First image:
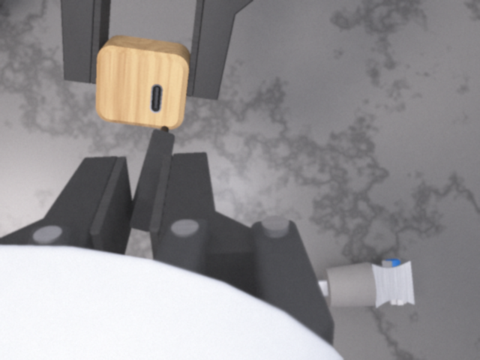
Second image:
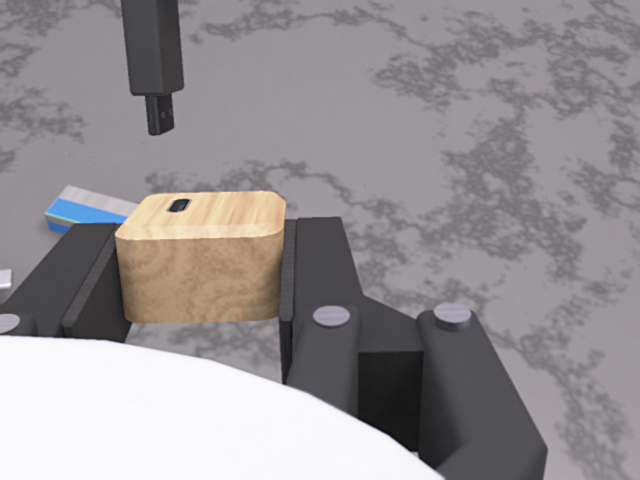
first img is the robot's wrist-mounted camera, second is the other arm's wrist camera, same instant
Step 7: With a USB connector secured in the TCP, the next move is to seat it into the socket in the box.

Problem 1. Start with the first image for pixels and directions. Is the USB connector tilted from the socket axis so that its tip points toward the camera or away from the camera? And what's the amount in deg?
0°
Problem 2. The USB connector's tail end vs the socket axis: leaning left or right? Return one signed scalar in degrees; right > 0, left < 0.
0
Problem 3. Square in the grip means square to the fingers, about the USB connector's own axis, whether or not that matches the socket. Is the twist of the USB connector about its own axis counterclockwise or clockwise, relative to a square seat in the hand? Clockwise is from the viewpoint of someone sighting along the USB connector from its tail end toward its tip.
clockwise
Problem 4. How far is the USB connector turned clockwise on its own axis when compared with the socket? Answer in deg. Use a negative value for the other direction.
10
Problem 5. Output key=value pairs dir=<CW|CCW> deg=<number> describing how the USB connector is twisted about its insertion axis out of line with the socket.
dir=CW deg=10
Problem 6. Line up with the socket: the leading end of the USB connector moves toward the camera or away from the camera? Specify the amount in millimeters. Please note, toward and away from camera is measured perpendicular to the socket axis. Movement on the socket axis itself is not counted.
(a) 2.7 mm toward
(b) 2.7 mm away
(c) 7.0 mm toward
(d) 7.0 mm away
c
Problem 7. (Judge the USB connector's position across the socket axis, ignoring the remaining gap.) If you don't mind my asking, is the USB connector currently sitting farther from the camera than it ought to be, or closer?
farther
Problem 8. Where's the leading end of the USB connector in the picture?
[162, 138]
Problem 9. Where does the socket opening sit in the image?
[156, 98]
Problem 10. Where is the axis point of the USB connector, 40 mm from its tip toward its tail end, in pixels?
[145, 208]
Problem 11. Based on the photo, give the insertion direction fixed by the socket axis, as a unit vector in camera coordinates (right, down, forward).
[-0.04, -0.46, 0.88]
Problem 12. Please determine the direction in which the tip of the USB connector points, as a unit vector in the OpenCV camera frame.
[-0.03, -0.46, 0.89]
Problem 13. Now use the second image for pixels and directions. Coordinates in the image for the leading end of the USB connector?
[161, 132]
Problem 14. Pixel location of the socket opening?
[179, 205]
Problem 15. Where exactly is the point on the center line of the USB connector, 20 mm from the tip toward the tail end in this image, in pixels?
[151, 15]
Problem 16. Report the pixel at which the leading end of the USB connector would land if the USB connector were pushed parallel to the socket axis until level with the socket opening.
[167, 194]
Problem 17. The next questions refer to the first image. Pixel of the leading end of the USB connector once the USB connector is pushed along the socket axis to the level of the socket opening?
[165, 123]
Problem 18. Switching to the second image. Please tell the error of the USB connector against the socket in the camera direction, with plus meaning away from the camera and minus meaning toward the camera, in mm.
+8.2 mm
